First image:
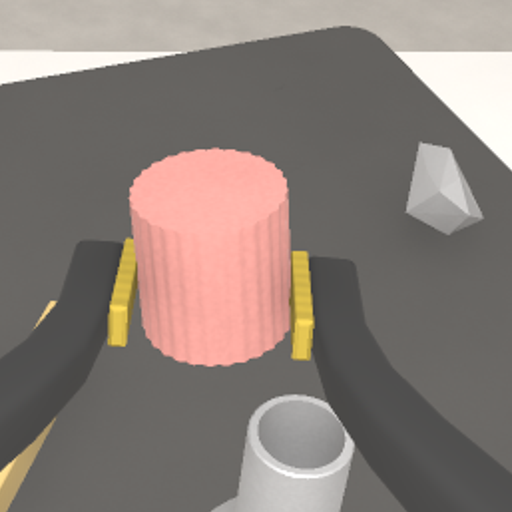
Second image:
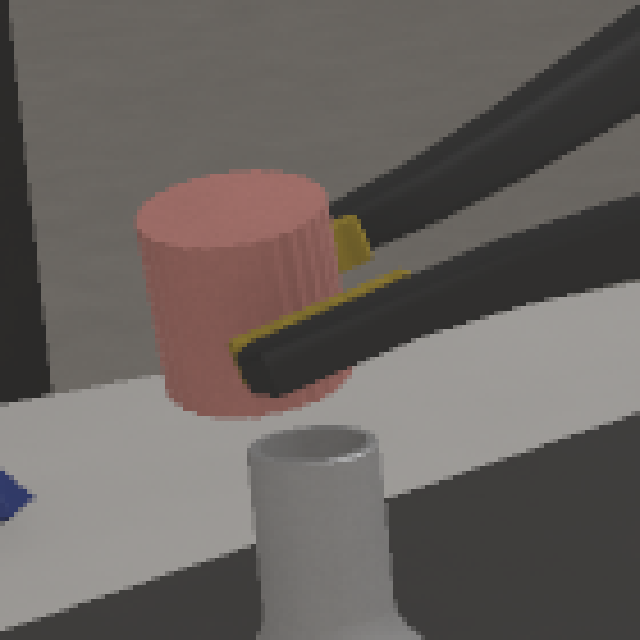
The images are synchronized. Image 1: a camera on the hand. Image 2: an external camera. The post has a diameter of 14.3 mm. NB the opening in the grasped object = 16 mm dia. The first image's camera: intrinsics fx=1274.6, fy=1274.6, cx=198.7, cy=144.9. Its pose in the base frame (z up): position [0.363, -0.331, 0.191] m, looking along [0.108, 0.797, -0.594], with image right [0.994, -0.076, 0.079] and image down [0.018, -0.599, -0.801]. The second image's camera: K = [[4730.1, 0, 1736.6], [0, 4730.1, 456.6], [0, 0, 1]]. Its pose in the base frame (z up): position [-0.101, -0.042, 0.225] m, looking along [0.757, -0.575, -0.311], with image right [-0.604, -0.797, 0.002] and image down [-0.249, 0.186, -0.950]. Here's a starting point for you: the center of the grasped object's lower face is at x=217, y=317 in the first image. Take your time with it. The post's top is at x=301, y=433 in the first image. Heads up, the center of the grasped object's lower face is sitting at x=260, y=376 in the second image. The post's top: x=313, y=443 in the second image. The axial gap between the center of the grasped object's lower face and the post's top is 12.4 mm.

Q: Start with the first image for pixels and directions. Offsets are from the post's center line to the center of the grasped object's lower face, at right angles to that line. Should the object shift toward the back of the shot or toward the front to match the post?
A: Toward the front
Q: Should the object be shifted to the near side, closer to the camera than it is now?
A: Yes
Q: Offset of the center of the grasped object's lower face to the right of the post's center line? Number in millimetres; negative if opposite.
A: -13
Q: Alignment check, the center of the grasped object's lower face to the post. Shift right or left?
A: right
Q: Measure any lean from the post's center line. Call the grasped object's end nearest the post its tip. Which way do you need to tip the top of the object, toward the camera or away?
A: toward
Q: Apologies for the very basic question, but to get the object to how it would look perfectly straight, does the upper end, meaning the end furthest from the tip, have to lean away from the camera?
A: No
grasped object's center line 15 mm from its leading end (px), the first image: x=210, y=222
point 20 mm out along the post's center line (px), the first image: x=322, y=325
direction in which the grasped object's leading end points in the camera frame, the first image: [0.06, 0.86, 0.51]
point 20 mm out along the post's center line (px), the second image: x=296, y=271
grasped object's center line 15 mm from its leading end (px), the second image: x=238, y=251
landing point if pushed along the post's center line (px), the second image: x=271, y=485
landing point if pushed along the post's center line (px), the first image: x=209, y=382
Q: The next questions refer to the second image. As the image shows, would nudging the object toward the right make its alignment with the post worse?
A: No
